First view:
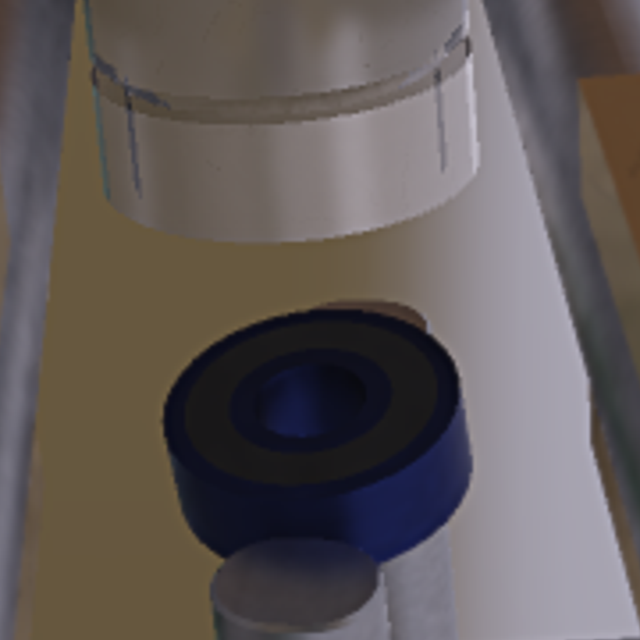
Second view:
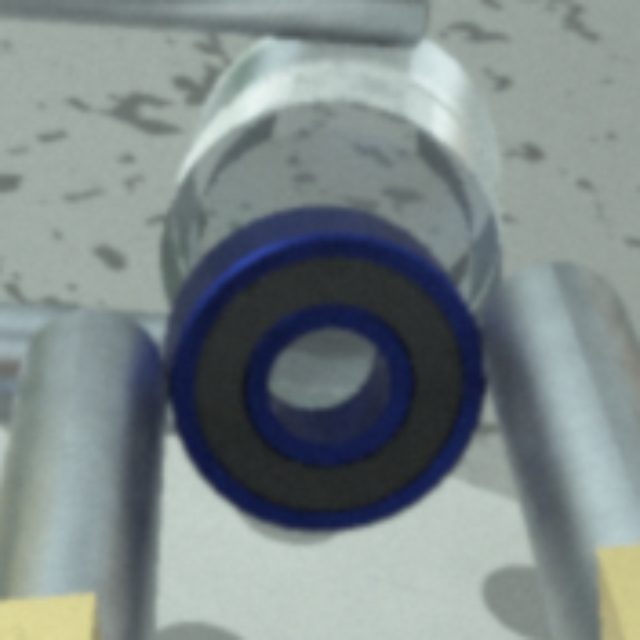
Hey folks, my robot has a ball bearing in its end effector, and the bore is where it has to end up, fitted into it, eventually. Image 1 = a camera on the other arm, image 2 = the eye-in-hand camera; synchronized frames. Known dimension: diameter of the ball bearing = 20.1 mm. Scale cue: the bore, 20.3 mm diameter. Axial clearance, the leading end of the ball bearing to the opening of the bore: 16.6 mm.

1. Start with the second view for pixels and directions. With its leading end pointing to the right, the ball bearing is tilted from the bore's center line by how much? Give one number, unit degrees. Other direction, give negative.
-10
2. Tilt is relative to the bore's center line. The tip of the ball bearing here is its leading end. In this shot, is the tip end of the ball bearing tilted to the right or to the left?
It's tilted to the left.
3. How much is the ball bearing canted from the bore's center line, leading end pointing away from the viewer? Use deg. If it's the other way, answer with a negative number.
5
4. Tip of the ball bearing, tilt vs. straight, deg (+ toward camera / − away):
-5°
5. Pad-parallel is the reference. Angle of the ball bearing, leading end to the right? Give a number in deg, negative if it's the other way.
-6
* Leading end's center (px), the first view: [309, 399]
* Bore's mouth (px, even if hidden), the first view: [289, 166]
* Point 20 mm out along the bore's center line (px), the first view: [313, 445]
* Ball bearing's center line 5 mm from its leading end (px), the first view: [321, 458]
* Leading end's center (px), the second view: [315, 353]
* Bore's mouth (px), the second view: [329, 263]
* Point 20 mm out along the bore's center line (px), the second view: [312, 374]
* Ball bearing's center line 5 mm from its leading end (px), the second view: [326, 378]
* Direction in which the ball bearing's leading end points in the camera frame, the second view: [-0.05, -0.29, 0.96]
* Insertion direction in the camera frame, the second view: [0.14, -0.35, 0.93]
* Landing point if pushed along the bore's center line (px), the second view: [329, 263]
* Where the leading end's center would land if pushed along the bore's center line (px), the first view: [289, 166]
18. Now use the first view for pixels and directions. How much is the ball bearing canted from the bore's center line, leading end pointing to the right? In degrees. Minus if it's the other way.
-5
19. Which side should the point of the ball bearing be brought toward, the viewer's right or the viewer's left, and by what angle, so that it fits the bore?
The viewer's right, 5°
